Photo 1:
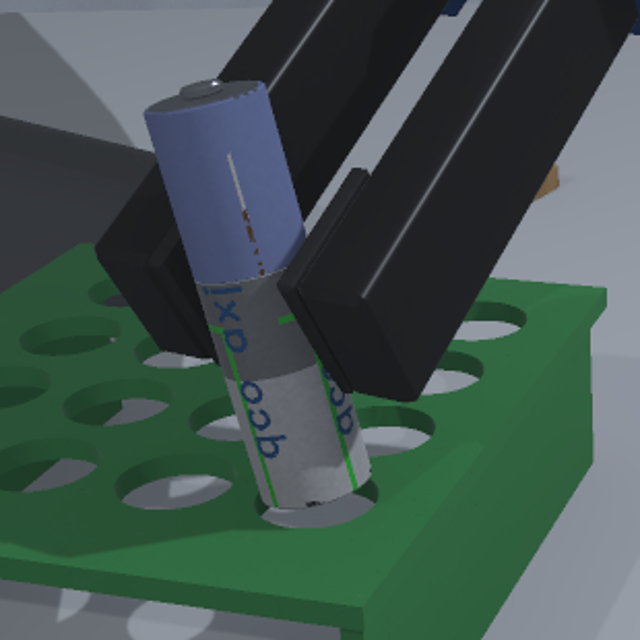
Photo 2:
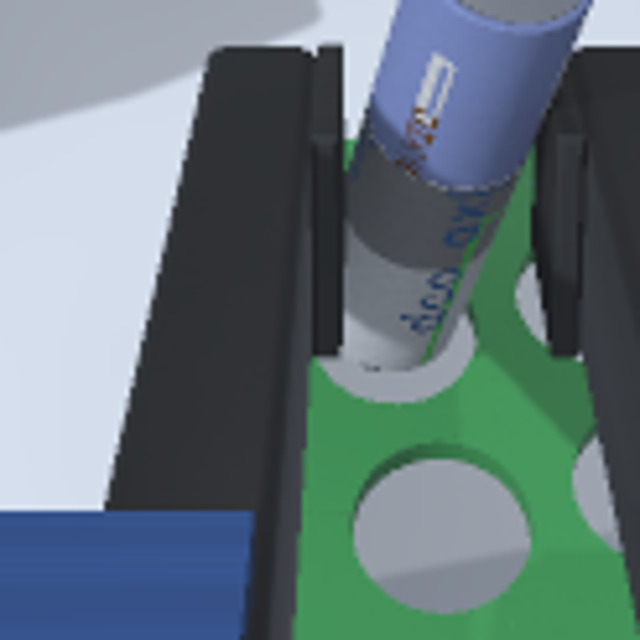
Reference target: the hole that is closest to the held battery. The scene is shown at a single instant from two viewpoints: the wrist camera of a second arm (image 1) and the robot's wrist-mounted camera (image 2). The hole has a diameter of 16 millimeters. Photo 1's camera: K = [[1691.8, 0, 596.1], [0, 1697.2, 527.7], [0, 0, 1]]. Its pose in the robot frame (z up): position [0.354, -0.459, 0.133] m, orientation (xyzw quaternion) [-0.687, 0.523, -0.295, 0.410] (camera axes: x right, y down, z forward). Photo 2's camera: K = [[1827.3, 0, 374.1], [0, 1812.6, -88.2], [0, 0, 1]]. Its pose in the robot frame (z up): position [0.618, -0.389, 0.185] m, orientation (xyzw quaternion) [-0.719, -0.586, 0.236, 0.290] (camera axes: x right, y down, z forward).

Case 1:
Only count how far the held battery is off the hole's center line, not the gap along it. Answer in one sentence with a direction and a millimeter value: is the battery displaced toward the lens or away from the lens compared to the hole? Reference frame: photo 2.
It is displaced 0.9 mm away from the lens.
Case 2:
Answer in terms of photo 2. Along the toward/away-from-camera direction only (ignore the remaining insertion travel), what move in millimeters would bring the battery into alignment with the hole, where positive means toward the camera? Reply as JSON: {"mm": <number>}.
{"mm": 0.9}
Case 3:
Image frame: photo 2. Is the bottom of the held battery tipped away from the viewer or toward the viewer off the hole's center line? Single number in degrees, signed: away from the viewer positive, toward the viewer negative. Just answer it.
-1
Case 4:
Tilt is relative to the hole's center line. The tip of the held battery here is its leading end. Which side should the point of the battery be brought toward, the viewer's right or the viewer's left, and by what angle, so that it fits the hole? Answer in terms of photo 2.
The viewer's right, 11°
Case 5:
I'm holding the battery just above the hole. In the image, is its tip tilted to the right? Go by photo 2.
No
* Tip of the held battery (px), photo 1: [317, 486]
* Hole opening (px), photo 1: [316, 498]
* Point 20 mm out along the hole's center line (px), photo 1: [299, 354]
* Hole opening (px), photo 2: [394, 328]
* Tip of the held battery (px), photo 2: [383, 308]
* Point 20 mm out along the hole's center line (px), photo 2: [395, 210]
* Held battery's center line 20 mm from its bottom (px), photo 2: [426, 186]
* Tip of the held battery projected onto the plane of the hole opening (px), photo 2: [382, 320]
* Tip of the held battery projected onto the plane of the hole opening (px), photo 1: [319, 502]
